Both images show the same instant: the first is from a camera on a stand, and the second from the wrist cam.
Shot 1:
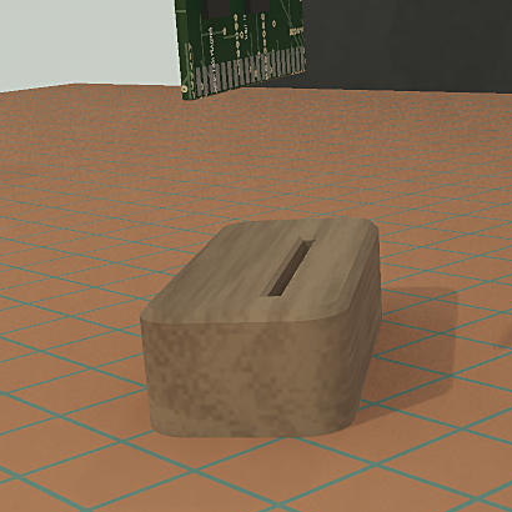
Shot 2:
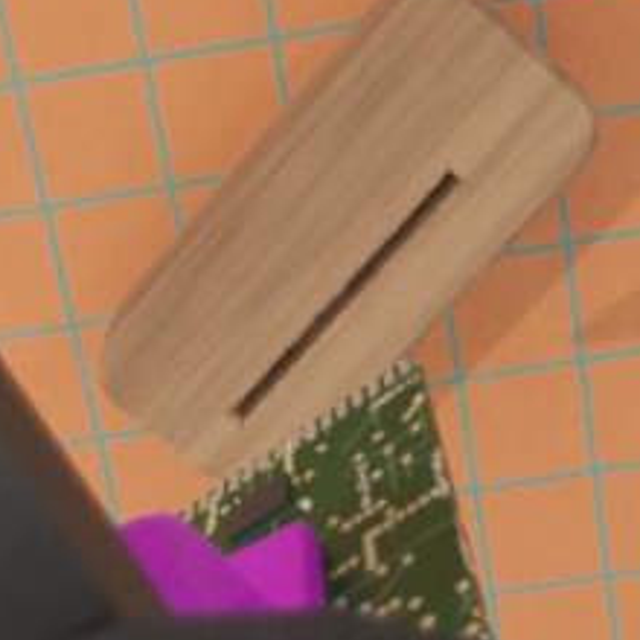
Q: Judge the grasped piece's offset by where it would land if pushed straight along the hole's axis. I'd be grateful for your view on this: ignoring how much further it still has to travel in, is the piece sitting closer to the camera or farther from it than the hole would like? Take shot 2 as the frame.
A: farther

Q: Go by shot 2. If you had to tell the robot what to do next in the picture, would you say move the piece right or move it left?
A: I'd say move it right.

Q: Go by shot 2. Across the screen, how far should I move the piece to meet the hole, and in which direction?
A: 10.7 mm to the right

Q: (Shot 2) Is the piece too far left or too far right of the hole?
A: left

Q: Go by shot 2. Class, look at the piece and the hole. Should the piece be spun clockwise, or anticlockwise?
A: anticlockwise
